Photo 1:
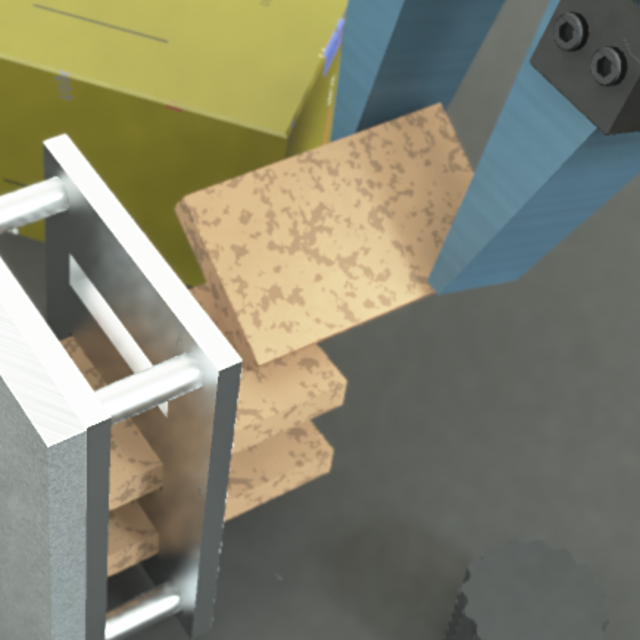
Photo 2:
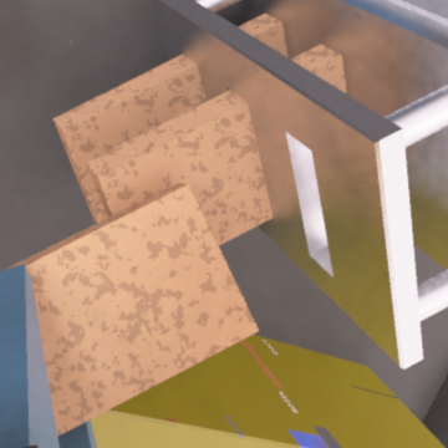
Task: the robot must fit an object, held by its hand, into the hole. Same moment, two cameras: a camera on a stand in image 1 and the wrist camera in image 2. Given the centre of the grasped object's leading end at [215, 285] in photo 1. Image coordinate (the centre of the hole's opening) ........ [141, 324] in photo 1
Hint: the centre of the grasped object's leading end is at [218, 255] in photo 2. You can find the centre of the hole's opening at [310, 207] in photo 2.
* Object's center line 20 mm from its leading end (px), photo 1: [324, 242]
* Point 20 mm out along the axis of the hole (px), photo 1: [256, 277]
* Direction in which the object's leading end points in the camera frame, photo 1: [-0.85, 0.34, -0.40]
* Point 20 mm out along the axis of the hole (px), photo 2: [206, 261]
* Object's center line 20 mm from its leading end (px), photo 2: [117, 306]
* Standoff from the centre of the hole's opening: 16.1 mm
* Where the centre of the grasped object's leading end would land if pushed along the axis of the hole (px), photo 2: [297, 213]
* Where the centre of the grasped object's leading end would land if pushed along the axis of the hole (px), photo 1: [123, 322]
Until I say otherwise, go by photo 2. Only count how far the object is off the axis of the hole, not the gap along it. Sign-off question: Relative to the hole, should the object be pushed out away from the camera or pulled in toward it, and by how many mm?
In toward the camera, 6.9 mm
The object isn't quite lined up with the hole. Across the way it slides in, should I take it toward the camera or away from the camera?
toward
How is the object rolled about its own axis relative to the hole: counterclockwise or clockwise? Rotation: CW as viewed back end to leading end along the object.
Counterclockwise
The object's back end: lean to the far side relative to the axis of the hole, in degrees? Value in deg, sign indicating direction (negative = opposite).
-1
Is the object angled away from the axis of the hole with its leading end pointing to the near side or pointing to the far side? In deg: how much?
1° to the far side
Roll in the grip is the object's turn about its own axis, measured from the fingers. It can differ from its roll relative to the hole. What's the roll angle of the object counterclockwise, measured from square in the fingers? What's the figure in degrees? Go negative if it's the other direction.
31
